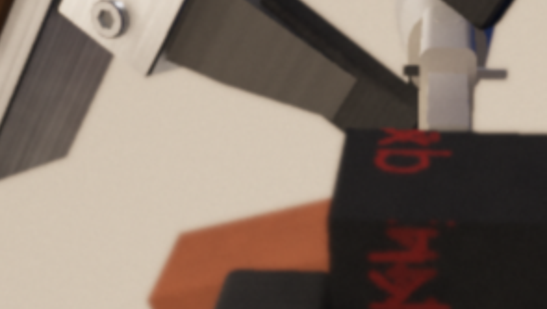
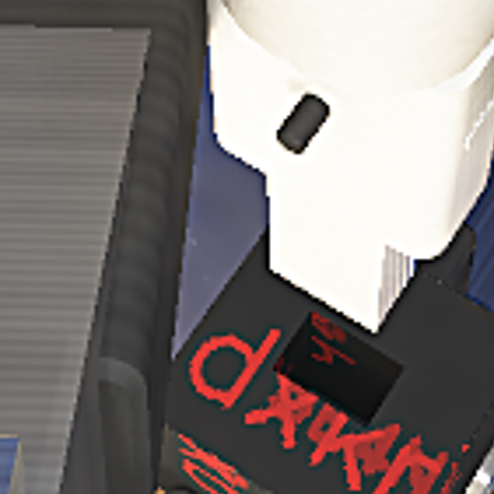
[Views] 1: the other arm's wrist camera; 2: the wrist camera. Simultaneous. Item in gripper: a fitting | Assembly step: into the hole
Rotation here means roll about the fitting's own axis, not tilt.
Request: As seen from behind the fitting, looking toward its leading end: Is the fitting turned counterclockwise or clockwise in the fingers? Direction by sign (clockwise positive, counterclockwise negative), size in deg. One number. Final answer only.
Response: 31

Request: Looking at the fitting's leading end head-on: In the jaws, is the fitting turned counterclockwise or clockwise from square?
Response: Counterclockwise
